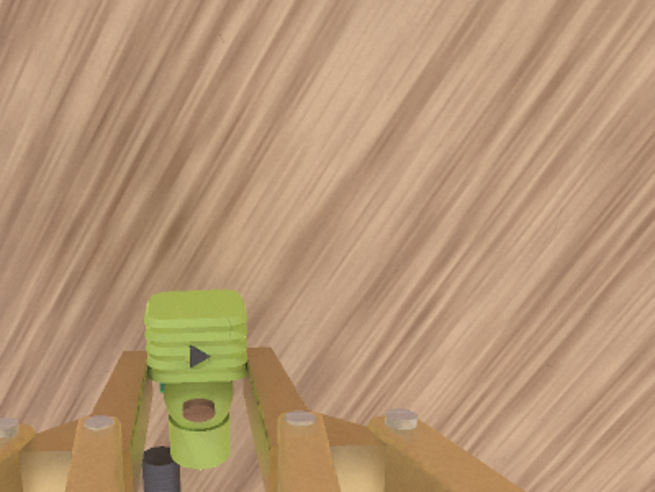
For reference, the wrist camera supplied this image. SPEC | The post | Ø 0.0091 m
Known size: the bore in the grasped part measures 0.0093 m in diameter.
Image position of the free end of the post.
[160, 455]
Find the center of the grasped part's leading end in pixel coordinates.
[200, 453]
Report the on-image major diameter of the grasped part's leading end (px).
59 px
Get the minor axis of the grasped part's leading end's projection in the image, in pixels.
33 px
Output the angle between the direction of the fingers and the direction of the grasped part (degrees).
83.2 degrees
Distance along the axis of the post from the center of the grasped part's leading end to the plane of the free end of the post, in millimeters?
0.6 mm
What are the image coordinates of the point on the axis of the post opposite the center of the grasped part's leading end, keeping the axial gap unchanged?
[160, 453]
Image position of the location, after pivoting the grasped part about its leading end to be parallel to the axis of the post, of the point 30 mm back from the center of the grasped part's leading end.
[196, 333]
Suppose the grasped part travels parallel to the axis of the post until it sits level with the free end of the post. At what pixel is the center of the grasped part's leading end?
[200, 455]
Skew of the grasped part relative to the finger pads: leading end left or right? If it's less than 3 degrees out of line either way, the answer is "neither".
neither
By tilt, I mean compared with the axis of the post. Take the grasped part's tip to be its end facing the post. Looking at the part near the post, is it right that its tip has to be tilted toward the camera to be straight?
Yes
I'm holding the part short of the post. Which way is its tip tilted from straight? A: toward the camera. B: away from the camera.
B
